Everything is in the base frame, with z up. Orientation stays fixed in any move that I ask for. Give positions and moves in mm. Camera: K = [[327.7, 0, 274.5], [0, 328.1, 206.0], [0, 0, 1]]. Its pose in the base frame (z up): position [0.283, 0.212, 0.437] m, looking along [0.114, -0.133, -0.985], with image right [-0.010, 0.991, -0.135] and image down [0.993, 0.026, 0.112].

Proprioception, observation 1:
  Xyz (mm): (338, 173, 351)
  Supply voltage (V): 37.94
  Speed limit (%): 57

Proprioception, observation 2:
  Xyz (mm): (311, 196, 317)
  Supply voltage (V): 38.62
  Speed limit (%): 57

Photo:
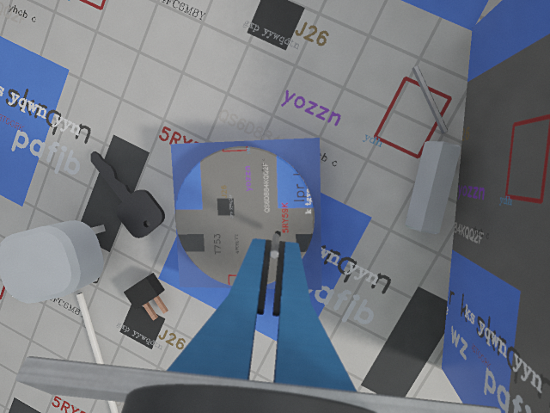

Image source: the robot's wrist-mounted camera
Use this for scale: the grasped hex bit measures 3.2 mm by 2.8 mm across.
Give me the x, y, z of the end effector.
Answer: (311, 196, 317)
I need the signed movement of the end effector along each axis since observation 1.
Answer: (-27, 23, -34)
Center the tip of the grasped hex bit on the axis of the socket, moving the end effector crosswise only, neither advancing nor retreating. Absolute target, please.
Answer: (311, 196, 317)
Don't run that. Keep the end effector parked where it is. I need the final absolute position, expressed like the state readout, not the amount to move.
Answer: (311, 196, 317)
